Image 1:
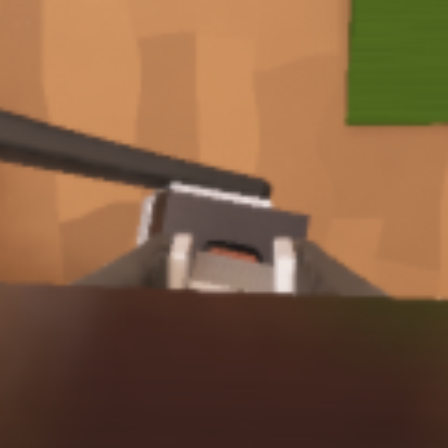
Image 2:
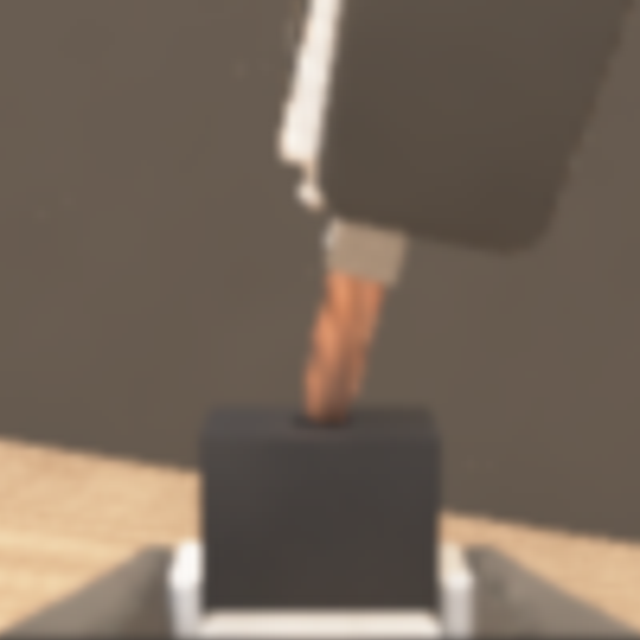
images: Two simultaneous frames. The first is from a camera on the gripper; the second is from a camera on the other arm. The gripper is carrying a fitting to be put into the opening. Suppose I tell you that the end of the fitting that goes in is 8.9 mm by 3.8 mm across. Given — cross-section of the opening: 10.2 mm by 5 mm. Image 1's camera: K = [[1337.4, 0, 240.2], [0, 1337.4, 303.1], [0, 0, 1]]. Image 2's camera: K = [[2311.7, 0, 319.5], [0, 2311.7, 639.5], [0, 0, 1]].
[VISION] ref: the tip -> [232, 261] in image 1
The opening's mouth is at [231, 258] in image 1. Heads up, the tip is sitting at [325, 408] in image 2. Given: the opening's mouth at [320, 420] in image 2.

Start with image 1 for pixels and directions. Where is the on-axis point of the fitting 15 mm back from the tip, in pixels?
[231, 279]
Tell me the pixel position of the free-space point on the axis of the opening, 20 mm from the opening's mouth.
[264, 255]
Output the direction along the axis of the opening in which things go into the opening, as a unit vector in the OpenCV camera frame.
[-0.24, -0.01, 0.97]
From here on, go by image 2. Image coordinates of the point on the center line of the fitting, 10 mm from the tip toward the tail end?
[355, 286]
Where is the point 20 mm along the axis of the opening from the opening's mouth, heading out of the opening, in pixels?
[320, 158]
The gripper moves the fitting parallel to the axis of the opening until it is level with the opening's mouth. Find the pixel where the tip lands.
[325, 420]
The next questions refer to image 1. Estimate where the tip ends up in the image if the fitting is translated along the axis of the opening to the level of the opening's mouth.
[230, 261]
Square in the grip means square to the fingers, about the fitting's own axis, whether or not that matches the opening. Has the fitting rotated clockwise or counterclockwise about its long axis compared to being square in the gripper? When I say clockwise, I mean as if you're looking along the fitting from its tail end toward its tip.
clockwise
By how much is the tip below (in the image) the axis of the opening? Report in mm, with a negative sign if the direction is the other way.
0
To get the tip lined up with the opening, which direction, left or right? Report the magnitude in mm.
0 mm
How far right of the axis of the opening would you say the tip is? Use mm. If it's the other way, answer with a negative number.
0
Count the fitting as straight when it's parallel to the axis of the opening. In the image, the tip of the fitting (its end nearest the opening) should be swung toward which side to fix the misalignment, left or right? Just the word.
left
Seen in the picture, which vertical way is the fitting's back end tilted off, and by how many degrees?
Down, 11°
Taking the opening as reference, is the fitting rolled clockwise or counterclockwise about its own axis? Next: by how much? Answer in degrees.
1° clockwise
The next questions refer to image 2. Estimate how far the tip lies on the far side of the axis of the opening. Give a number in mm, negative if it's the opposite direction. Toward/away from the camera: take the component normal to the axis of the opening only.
0
